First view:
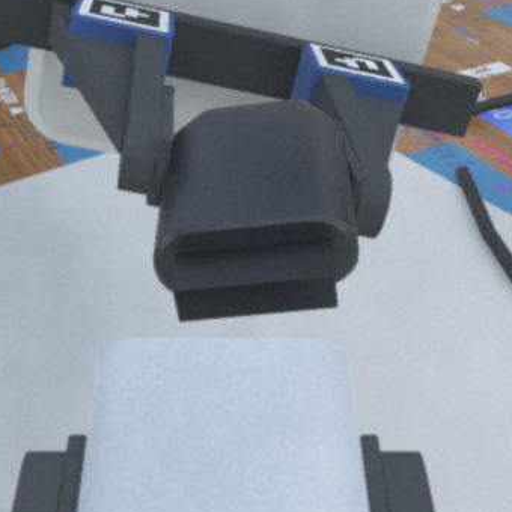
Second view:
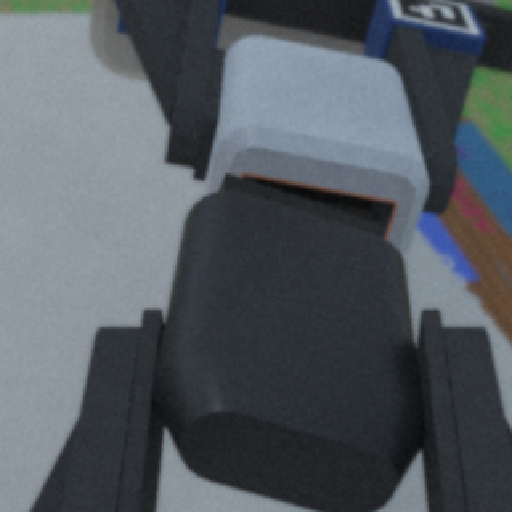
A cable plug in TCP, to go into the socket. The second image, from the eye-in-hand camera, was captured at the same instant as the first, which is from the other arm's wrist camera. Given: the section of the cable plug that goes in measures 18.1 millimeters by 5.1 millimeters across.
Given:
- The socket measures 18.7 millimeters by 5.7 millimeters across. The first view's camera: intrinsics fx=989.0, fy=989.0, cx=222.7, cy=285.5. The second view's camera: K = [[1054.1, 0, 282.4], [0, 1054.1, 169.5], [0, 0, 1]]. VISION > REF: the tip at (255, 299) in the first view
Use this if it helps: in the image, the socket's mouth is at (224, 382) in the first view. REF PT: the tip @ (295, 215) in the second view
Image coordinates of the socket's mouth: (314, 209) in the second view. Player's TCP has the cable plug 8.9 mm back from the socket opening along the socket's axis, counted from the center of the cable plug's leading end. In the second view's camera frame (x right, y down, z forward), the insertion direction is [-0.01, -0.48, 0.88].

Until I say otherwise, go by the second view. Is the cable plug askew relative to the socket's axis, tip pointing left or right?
Right

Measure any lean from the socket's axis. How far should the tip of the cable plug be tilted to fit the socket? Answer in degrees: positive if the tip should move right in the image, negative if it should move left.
-2°

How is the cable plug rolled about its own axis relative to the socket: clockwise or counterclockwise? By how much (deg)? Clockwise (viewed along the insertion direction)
8° clockwise

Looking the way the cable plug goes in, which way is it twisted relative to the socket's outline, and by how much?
Clockwise, 8°

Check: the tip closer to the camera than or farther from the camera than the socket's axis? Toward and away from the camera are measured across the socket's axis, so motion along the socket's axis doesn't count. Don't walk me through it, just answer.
Closer

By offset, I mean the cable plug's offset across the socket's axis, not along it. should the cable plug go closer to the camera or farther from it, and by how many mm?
farther from the camera, 4.6 mm

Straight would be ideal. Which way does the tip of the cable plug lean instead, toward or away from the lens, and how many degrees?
Toward the lens, 2°

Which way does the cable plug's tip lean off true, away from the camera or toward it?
Toward

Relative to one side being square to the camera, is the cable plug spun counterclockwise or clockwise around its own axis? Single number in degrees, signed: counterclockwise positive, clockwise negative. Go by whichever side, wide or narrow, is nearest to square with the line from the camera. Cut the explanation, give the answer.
-20

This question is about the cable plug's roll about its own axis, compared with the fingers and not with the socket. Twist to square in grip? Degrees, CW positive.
-21°
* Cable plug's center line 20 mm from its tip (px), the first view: (255, 197)
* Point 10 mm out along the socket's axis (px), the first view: (224, 317)
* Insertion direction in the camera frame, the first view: [0.00, 0.67, -0.74]
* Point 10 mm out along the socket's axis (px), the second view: (317, 254)
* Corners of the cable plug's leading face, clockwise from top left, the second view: (226, 171), (379, 222), (361, 257), (210, 207)
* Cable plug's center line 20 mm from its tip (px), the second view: (292, 331)
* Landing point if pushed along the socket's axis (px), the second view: (293, 176)
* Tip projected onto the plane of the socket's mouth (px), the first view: (257, 357)

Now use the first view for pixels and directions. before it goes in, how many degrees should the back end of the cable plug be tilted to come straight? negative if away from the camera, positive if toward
+3°

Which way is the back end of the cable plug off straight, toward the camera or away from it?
Away from the camera, by 3°.
